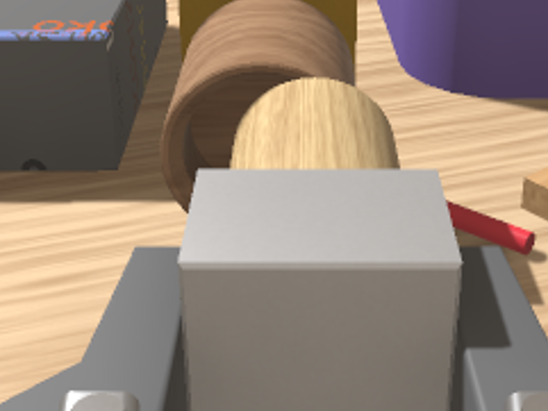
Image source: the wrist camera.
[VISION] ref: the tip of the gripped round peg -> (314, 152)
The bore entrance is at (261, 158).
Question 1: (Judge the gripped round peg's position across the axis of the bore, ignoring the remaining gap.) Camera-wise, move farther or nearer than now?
Farther
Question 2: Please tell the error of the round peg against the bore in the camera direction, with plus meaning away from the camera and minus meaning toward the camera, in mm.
-2.0 mm
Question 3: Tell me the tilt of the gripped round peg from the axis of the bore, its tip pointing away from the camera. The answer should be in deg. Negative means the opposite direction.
0
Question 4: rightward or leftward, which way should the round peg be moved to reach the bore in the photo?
leftward
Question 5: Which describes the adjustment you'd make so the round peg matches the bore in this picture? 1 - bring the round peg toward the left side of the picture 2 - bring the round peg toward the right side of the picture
1
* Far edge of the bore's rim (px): (260, 227)
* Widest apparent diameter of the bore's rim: 161 px
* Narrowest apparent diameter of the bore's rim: 142 px
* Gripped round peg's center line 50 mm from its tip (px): (318, 365)
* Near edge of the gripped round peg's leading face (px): (318, 77)
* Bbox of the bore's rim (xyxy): [181, 84, 341, 226]
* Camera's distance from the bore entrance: 14.9 cm
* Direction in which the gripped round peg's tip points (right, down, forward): [0.00, -0.42, 0.91]
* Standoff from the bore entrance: 1.2 mm
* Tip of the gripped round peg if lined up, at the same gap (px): (261, 161)
